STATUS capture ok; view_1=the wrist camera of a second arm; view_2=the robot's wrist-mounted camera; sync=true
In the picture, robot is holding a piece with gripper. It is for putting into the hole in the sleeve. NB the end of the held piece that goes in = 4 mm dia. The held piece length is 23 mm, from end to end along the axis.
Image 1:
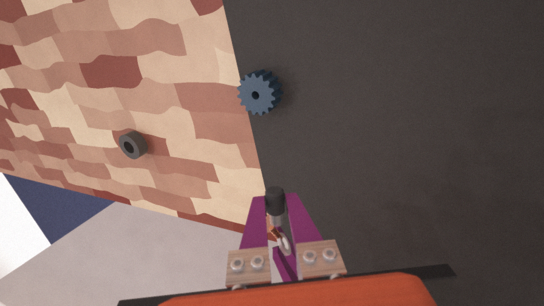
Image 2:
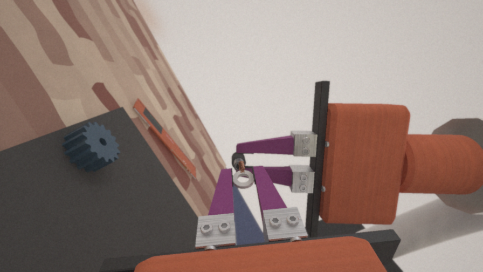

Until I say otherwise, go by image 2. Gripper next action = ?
Swing the piece's rear end 27 deg towards the camera, pivoting on its tip. Move the piece 2 mm left and 3 mm away from the camera. Then guide it straight in.
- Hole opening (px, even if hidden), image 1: (276,223)
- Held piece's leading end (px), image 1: (271,227)
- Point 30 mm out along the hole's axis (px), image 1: (279,259)
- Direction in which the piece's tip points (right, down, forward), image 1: [-0.52, -0.79, -0.34]
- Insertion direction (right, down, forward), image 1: [-0.06, -0.91, -0.41]
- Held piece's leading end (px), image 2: (241,162)
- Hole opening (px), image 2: (239,166)
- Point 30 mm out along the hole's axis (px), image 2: (241,182)
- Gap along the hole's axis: 2 mm
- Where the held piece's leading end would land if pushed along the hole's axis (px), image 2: (241,161)
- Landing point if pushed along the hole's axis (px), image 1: (271,224)
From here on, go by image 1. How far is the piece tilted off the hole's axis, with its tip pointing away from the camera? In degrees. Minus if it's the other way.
2
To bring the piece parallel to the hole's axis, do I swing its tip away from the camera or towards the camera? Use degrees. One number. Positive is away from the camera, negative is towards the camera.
-2
